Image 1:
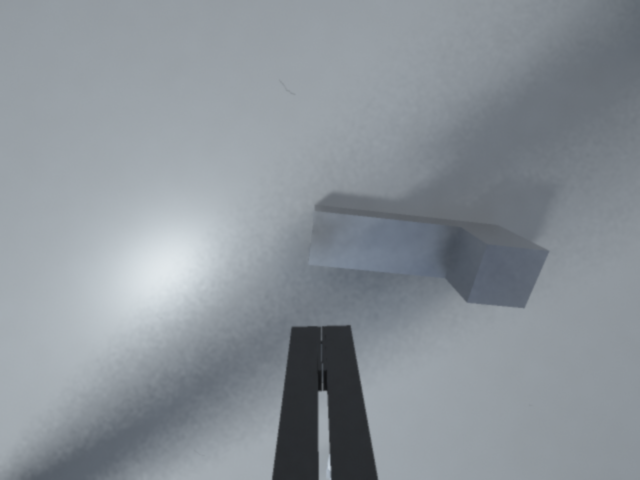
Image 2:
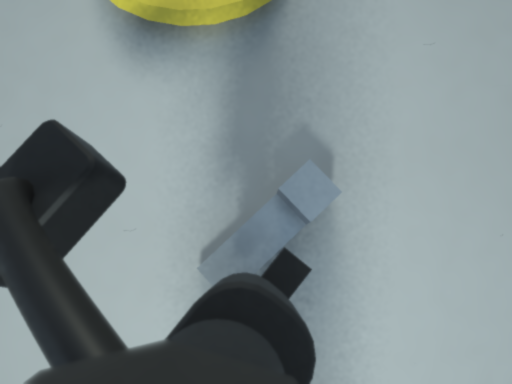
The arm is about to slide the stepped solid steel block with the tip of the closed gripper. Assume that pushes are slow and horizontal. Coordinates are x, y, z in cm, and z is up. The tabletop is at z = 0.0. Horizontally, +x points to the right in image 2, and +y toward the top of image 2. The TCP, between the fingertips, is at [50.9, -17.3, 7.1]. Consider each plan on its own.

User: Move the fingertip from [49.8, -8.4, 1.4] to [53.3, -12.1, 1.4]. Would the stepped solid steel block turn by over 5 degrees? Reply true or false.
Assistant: true

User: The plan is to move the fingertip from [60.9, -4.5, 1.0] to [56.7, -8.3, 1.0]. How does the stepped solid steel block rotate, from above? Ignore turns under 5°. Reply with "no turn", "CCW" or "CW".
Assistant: no turn

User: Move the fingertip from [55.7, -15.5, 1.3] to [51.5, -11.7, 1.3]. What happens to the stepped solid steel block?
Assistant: It slides, and turns clockwise by about 35° (seen from above).

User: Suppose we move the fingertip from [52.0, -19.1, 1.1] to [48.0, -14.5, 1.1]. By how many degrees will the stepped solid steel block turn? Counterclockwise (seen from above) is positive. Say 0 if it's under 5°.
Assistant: -26

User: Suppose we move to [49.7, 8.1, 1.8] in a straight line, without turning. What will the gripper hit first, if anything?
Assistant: The banana

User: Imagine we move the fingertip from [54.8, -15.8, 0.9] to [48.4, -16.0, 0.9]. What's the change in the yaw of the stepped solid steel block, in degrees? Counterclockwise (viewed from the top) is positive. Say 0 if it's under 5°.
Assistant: -16

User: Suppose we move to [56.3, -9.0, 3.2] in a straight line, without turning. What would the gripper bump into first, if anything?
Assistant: The stepped solid steel block

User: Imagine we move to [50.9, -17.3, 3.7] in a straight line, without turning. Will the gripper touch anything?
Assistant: No
